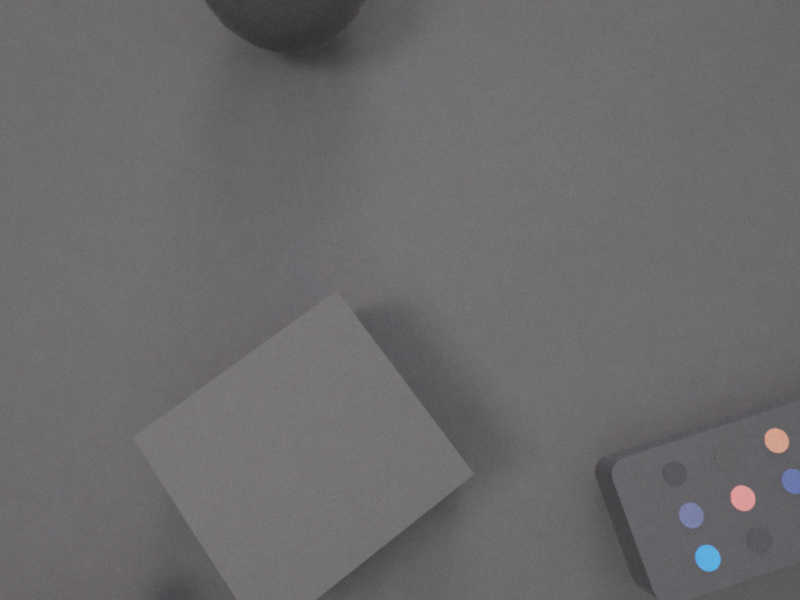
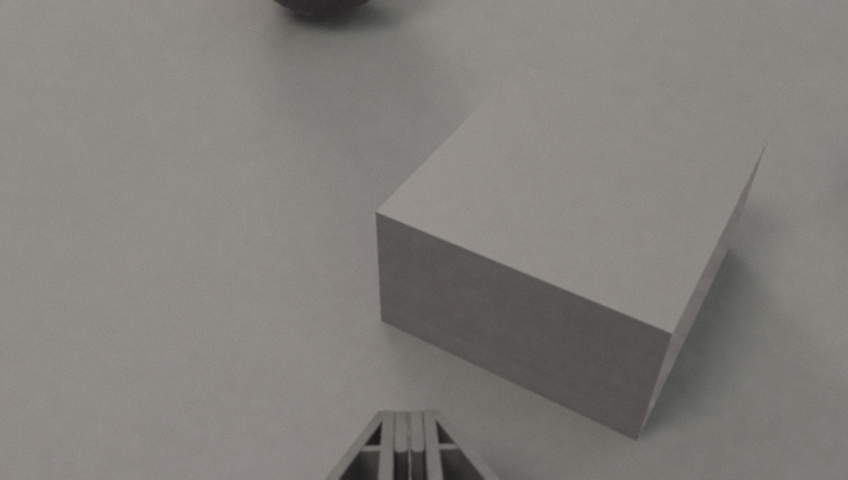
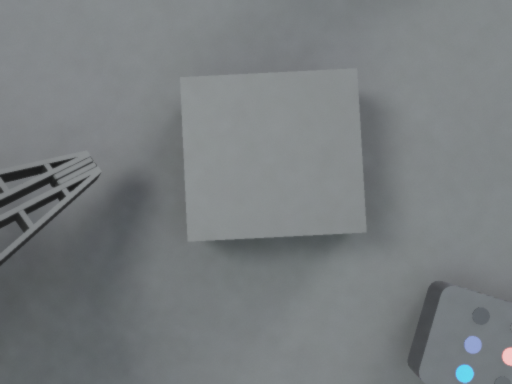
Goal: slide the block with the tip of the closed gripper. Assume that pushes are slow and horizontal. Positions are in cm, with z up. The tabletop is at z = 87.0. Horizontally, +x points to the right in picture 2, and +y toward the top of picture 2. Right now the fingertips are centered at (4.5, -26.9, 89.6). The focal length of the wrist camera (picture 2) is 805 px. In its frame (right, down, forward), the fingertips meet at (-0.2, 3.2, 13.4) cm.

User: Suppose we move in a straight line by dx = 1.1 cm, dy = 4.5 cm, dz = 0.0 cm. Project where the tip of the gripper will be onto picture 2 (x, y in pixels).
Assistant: (465, 246)

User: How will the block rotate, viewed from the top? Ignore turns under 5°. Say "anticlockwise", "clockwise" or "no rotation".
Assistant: clockwise
